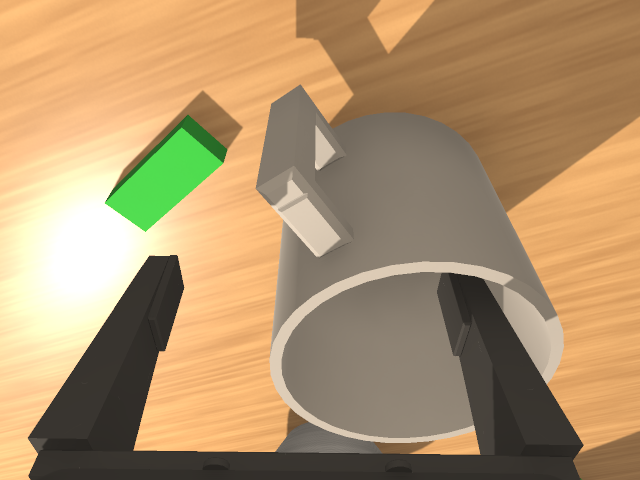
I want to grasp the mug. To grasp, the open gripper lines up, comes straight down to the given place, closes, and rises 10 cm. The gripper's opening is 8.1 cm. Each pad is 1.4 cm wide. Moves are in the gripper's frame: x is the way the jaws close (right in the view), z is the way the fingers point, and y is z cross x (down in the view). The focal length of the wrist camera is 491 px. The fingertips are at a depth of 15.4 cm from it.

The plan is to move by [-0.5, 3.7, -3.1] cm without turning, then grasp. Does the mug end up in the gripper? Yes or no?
No

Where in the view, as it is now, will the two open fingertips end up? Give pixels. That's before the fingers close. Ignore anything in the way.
[160, 427] and [420, 431]

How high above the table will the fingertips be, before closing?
9.5 cm

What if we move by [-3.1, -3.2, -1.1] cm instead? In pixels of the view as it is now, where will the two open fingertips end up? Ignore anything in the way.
[30, 204] and [351, 210]

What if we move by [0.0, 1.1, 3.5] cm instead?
[206, 230] and [417, 234]

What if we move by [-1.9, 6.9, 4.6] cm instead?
[183, 312] and [355, 315]

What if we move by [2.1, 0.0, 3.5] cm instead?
[258, 208] and [478, 212]
